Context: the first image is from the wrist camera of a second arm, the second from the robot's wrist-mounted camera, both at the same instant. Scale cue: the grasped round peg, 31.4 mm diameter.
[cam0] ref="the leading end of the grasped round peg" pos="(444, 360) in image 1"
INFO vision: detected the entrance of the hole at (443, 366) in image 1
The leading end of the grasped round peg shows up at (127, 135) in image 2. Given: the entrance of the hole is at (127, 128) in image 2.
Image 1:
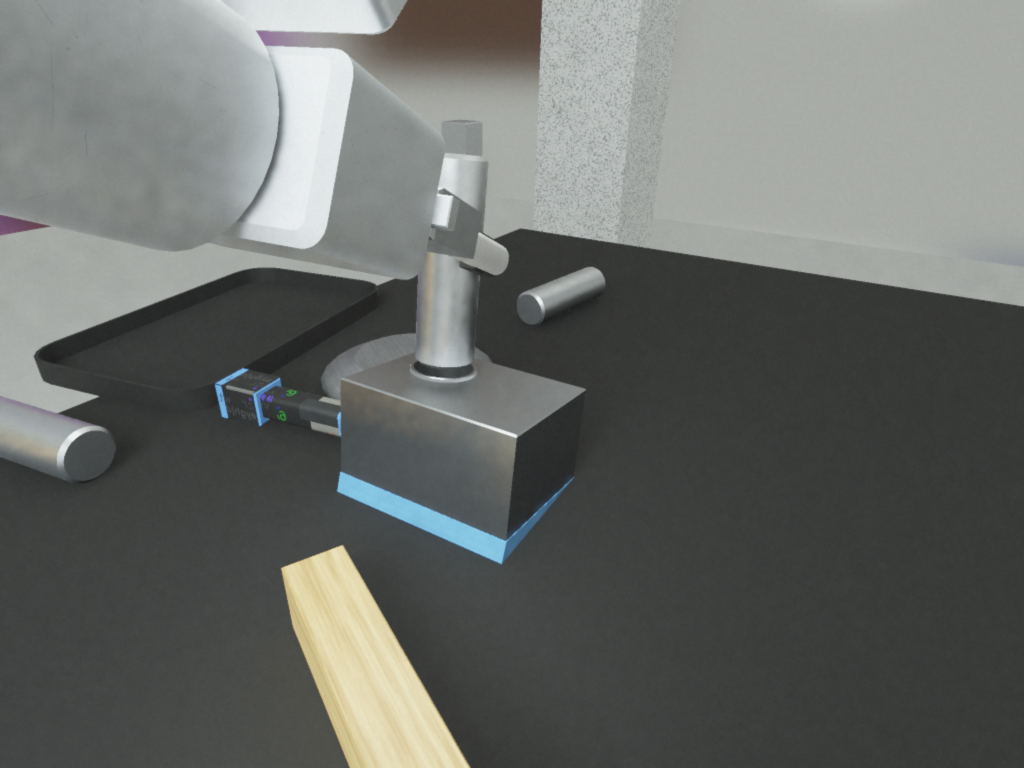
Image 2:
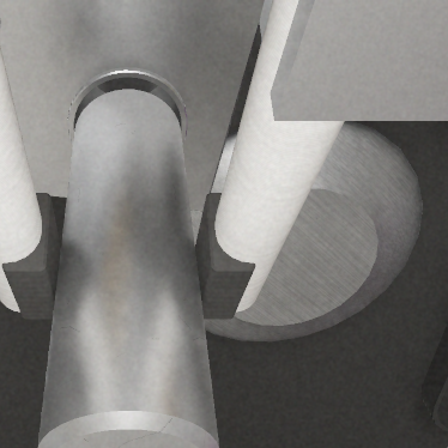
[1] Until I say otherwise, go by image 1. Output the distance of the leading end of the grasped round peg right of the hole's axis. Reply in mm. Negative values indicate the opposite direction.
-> 0.1

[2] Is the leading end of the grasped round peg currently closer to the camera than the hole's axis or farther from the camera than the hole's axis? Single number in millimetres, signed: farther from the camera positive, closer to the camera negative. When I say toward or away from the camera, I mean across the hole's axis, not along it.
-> 0.1
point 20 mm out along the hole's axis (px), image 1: (445, 331)
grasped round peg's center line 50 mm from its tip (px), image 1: (449, 267)
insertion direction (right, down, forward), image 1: [-0.09, 0.93, 0.35]
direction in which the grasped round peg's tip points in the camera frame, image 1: [-0.09, 0.93, 0.35]
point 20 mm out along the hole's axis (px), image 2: (127, 167)
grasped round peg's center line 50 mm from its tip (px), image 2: (127, 251)
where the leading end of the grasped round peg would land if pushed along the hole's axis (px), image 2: (127, 129)
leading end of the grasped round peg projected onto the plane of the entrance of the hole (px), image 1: (444, 366)

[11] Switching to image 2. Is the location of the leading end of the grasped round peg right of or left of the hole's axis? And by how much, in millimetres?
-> 0.0 mm
